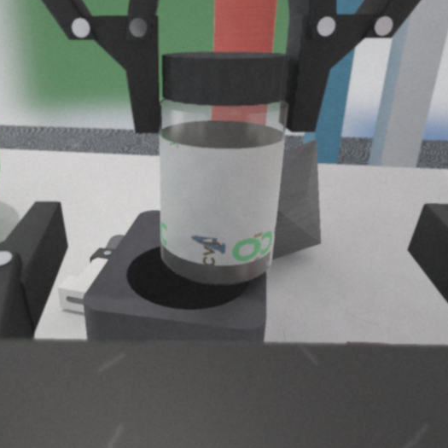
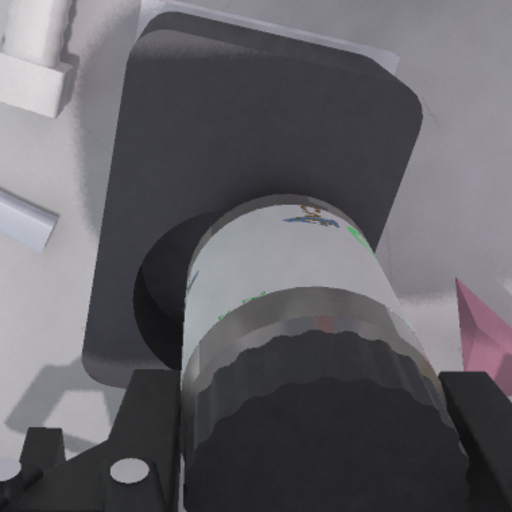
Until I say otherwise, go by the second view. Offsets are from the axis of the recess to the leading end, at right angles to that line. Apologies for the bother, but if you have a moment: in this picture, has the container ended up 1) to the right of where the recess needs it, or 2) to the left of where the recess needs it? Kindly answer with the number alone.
1
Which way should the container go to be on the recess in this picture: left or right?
left
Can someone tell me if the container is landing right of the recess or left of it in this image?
It's landing right of it.
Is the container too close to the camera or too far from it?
Too close
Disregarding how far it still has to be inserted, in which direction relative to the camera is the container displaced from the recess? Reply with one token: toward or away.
toward
